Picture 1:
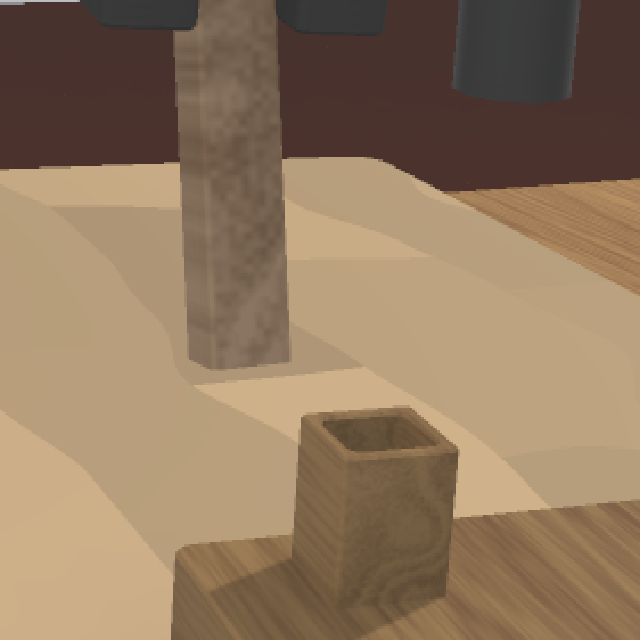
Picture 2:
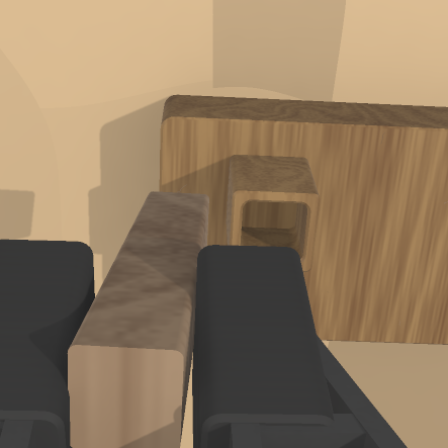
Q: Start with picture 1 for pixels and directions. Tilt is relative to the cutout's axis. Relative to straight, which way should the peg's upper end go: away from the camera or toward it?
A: Its upper end should go toward the camera.
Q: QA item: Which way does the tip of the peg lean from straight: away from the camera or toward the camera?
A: The tip leans 9° toward the camera.
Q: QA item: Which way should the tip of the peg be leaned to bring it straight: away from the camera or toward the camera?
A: The tip should be leaned 9° away from the camera.
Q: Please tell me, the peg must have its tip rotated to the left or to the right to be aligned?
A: To the left.
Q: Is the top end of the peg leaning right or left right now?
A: Left
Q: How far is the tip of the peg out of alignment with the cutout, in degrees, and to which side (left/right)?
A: 6 degrees, right
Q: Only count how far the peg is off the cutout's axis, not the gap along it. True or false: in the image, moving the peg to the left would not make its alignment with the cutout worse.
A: False
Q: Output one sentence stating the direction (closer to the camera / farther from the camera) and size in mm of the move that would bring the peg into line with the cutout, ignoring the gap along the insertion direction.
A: Move it 1.8 mm farther from the camera.
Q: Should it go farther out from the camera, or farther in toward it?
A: Farther out from the camera, 1.8 mm.
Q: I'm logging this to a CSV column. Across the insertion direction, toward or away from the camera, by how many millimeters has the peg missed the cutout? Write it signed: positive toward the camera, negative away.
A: 1.8
